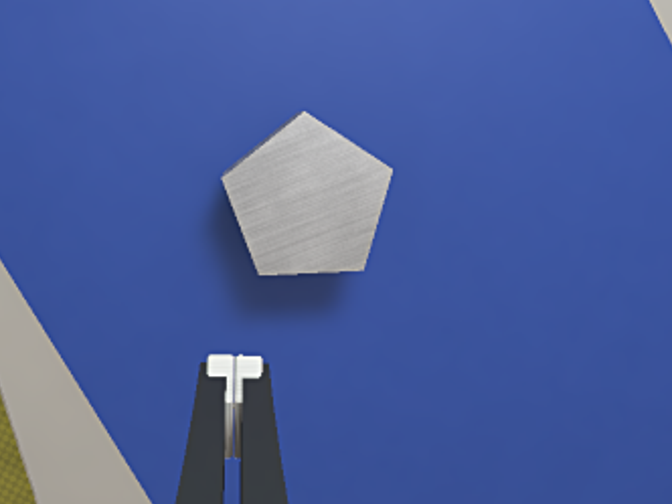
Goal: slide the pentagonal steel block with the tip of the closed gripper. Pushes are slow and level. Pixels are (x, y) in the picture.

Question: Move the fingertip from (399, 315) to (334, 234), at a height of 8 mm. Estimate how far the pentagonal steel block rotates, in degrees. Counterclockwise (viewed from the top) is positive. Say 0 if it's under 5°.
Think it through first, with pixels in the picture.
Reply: In the picture, it goes mostly up.
The center of mass is at (304, 196).
The push's line passes through the center of mass.
Pushing up, through the center of mass, slides it with almost no turn.
Answer: 0
